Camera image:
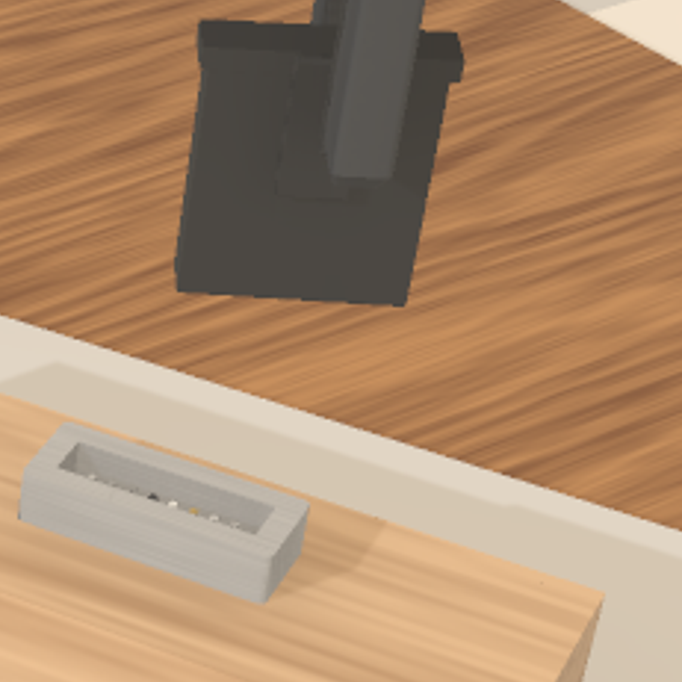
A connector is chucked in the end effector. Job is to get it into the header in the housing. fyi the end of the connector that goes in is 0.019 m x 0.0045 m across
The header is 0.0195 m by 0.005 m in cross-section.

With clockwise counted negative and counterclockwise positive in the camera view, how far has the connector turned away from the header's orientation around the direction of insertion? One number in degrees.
+25°
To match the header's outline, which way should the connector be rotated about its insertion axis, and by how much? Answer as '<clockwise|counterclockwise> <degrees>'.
clockwise 25
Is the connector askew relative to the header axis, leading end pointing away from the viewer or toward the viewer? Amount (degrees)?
0°
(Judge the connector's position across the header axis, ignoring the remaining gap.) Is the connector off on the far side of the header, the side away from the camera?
No
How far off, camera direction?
5.3 mm too close to the camera.
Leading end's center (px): (288, 287)
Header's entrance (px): (165, 487)
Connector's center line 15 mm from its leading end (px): (314, 134)
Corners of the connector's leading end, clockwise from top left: (173, 266), (399, 280), (405, 308), (176, 294)
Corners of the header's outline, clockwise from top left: (78, 441), (275, 507), (255, 535), (56, 467)
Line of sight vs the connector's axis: 59°
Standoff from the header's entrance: 26.4 mm
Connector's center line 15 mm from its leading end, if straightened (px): (314, 134)
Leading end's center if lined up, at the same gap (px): (201, 243)
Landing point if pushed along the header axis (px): (246, 533)
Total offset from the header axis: 9.4 mm
